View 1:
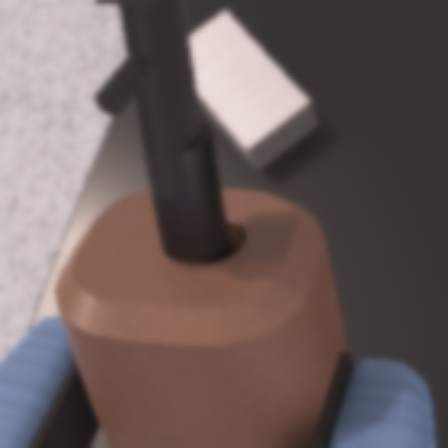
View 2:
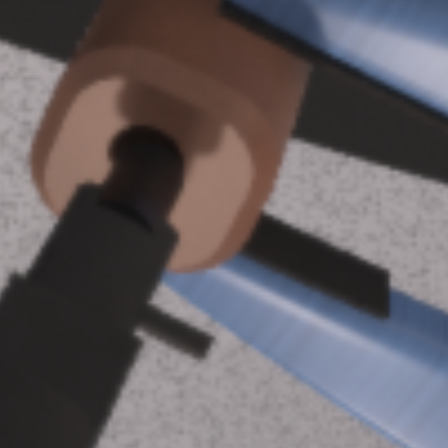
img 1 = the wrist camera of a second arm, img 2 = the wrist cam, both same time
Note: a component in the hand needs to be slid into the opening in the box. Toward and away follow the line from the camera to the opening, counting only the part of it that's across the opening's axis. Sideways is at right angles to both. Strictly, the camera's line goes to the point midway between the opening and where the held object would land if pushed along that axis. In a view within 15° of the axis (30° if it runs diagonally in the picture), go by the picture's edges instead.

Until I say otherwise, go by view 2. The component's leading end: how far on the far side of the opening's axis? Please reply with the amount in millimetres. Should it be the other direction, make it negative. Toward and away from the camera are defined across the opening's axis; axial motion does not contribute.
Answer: +0.8
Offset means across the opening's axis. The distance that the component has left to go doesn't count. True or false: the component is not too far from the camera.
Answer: False
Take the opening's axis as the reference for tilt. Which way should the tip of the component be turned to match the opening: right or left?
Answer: Left
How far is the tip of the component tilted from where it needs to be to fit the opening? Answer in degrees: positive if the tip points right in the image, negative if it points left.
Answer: +3°
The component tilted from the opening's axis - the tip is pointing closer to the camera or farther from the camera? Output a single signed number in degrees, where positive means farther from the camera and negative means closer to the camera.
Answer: +1
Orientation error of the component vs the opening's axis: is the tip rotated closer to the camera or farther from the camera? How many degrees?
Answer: 1° farther
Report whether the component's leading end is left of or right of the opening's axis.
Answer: right
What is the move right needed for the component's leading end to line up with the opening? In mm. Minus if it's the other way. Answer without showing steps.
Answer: -0.8
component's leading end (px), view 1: [193, 242]
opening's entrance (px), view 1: [206, 239]
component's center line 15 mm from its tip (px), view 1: [163, 75]
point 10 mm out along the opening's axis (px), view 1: [181, 135]
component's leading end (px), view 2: [150, 171]
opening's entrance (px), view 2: [146, 158]
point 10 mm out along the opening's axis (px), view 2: [116, 225]
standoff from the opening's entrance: 0.3 mm
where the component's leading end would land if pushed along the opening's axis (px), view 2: [151, 169]
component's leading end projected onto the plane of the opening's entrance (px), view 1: [194, 245]
